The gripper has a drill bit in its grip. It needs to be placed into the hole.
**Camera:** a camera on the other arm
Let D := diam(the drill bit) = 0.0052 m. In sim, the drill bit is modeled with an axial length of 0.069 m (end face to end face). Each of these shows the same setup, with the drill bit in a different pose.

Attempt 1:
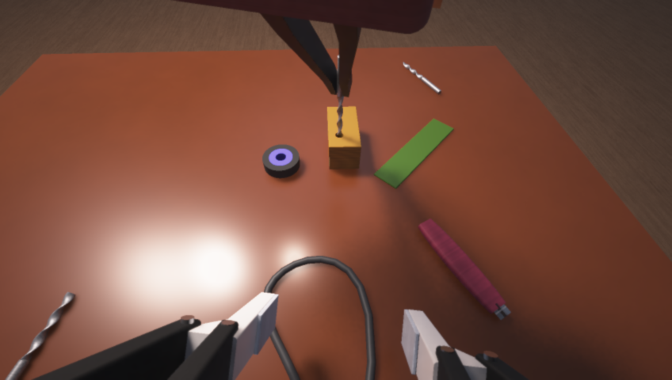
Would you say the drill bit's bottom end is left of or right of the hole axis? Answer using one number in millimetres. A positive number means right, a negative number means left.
0
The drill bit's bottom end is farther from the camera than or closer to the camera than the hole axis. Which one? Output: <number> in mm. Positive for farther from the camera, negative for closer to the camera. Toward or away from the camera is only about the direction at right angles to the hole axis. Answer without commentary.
0
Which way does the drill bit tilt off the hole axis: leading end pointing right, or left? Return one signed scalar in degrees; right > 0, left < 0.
0

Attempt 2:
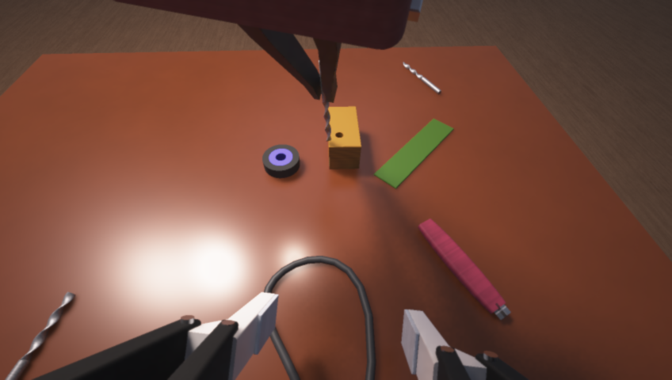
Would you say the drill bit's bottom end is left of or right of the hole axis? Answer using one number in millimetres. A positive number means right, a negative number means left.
-9
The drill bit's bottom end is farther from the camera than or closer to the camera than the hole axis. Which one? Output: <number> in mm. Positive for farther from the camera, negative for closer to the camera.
-9
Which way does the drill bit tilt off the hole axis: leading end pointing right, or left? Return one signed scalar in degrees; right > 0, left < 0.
3

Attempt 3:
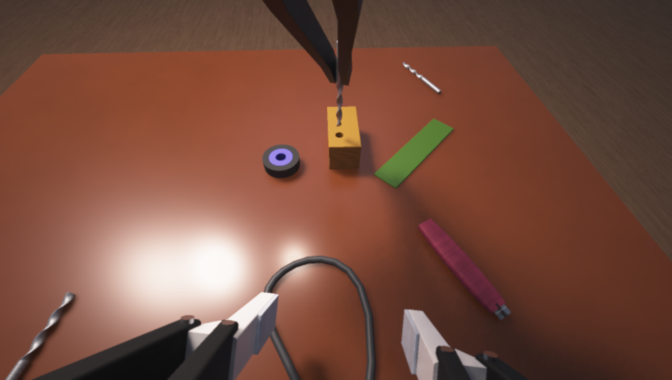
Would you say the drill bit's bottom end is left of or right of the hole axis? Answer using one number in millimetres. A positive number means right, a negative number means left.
-1
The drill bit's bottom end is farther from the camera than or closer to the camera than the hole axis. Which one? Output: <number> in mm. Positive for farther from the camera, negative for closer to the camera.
-2
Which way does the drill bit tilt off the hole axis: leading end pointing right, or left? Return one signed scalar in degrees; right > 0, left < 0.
0

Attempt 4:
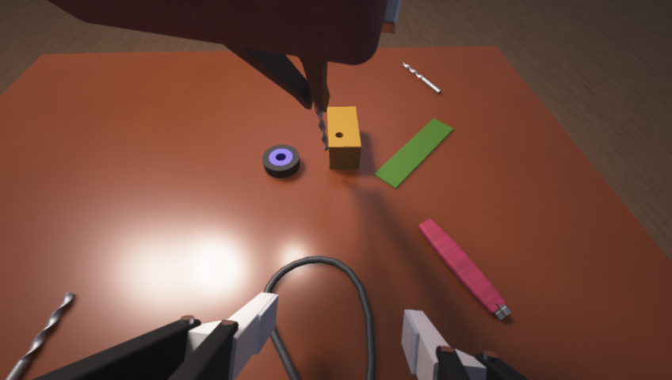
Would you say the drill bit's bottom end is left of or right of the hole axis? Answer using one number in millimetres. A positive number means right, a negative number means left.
-10
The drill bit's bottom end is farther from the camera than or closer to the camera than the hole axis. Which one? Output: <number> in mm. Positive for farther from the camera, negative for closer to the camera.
-18
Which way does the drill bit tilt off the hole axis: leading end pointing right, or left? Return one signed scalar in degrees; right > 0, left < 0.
8
